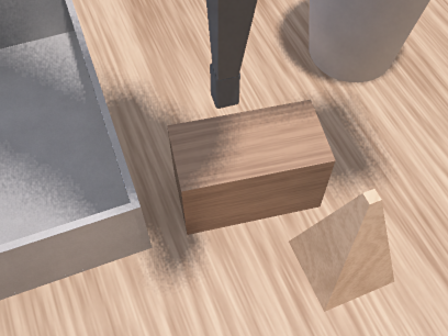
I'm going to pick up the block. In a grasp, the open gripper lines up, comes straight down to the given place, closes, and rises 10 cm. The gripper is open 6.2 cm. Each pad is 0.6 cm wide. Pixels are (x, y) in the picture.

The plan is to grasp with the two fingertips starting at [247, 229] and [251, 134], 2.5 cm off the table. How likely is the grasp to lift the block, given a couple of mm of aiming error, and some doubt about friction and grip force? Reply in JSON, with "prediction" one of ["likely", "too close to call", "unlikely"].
{"prediction": "too close to call"}
